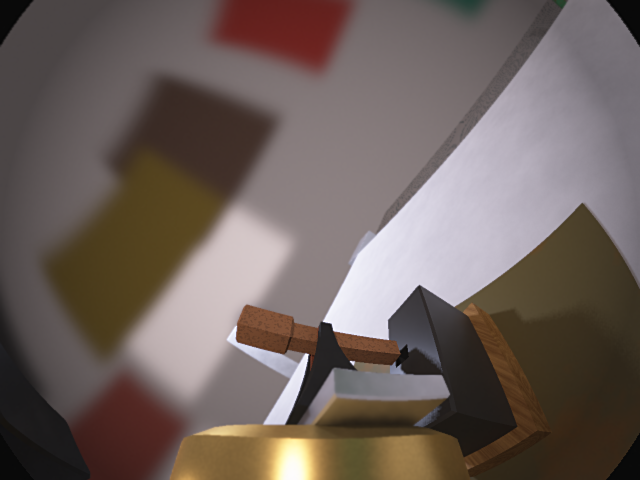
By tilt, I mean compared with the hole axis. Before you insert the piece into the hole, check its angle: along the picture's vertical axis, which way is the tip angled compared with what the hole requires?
Up
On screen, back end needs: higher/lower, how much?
Higher, 18°
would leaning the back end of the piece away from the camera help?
yes
